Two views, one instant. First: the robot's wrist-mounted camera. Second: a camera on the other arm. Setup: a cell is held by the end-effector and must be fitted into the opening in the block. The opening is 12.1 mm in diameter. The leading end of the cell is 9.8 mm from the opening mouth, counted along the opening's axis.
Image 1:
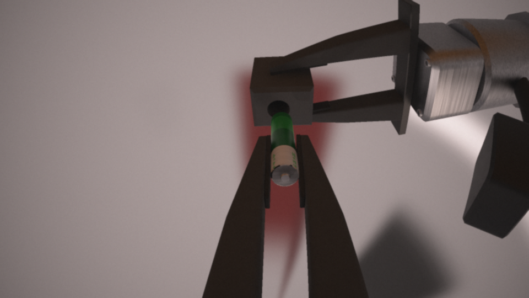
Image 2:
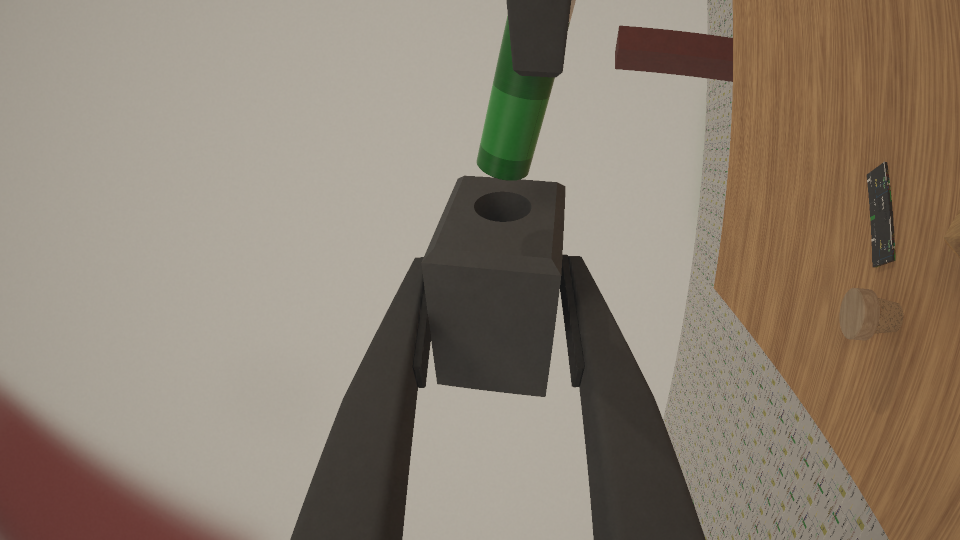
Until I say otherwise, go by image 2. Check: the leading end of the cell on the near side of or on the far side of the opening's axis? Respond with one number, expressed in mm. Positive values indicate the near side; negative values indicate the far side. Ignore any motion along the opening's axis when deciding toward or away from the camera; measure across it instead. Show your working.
Image 2: tip at (502, 167), opening at (502, 206)
Image 1: tip at (281, 121), opening at (278, 109)
Let g be the gap along the axis, d the offset away from image 2's camera, and s the offset to the right in image 2
s ≈ -0.1 mm
In image 2 it looks 7.6 mm out along the axis: 0.85 g + 0.52 d = 7.6
In image 1 it looks 1.4 mm across the axis (right is positive): -0.99 d - 0.15 s = 1.4
Solving: g = 9.8 mm, d = -1.4 mm
Answer: 1.4

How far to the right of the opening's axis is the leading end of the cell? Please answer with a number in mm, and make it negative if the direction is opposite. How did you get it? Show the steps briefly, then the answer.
Tip at (502, 167), opening at (502, 206)
Gap along the axis ≈ 9.8 mm
Pushed straight in, it lands at (502, 209)
Its miss has a component of 0.6 px left
Scale that way ≈ 4.8 px/mm
Offset = 0.6 / 4.8 = 0.1 mm
Answer: -0.1

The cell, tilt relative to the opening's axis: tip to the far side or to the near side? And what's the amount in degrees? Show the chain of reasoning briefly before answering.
Tip at (502, 167)
10 mm back along its center line: (513, 122)
If it were straight, that would be at (502, 120)
The difference has a component of 0.9 px to the near side
At about 1.94 px/mm, that's 0.9 / 1.94 = 0.5 mm
Its back end leans asin(0.5 / 10) = 3° that way, so its tip points to the far side
Answer: Far side, 3 degrees
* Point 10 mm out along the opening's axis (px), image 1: (278, 121)
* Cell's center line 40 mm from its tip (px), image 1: (284, 169)
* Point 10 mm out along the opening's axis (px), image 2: (503, 163)
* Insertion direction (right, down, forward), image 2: [0.02, 0.78, 0.62]
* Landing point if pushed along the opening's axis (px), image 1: (281, 109)
